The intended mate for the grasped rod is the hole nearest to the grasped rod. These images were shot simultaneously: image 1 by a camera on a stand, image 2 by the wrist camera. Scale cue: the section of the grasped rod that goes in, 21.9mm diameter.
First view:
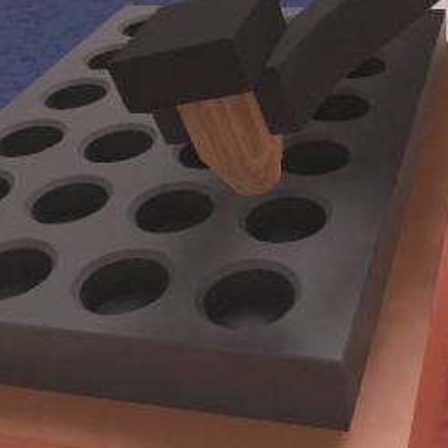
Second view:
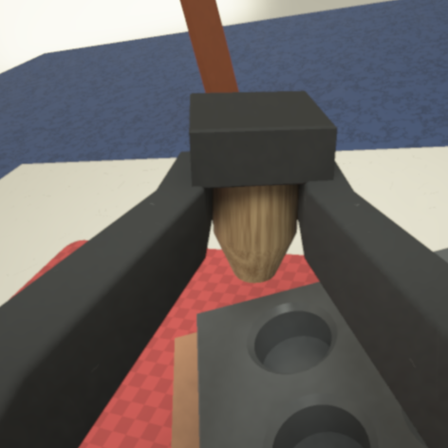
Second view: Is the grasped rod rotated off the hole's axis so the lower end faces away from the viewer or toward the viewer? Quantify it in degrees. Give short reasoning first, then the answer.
If it were straight, the grasped rod would be seen about 52° from end-on
It's seen about 55° from end-on
Its upper end leans 55 - 52 = 3° away from the viewer, so its lower end points toward the viewer
Final answer: toward, 3°

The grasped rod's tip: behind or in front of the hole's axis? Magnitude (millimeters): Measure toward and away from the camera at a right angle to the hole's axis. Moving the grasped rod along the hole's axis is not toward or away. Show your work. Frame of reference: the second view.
The second view: lower end at (255, 270), hole at (291, 335)
The first view: lower end at (258, 181), hole at (248, 292)
Let g be the gap along the axis, d the offset away from the second view's camera, and s the offset to the right in the second view
s ≈ -5.3 mm
In the second view it looks 18.7 mm out along the axis: 0.69 g + 0.72 d + 0.02 s = 18.7
In the first view it looks 26.6 mm out along the axis: 0.78 g - 0.59 d + 0.23 s = 26.6
Solving: g = 32.1 mm, d = -4.7 mm
Final answer: in front, 4.7 mm

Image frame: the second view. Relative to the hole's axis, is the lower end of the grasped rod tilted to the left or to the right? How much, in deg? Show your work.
Lower end at (255, 270)
30 mm back along its center line: (255, 168)
If it were straight, that would be at (228, 175)
The difference has a component of 28.1 px to the right
At about 4.09 px/mm, that's 28.1 / 4.09 = 6.9 mm
Its upper end leans asin(6.9 / 30) = 13° that way, so its lower end points to the left
Final answer: left, 13°
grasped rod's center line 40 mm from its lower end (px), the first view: (199, 42)
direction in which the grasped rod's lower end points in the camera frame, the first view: [0.31, 0.84, 0.44]
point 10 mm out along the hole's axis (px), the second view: (285, 312)
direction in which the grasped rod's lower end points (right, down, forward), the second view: [-0.01, 0.92, 0.40]
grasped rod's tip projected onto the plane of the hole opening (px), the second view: (278, 351)
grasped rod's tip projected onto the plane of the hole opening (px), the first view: (272, 282)
